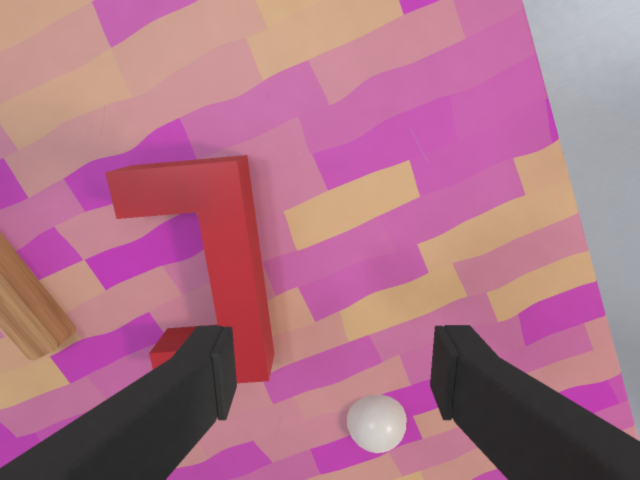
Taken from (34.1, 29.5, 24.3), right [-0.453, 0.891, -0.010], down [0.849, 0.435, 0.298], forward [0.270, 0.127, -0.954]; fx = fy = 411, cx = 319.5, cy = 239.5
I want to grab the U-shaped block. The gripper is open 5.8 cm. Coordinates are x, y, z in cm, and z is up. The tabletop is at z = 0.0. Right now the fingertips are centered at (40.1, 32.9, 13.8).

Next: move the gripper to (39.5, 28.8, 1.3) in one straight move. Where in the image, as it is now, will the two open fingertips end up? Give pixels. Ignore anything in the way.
(218, 194) and (321, 193)

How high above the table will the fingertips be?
1.3 cm

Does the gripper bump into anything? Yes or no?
Yes

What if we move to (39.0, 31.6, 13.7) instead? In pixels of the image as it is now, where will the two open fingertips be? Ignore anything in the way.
(211, 307) and (415, 306)

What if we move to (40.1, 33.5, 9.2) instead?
(272, 298) and (416, 297)

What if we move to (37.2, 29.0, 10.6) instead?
(184, 189) and (356, 188)

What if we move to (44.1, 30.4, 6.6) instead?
(185, 314) and (305, 313)
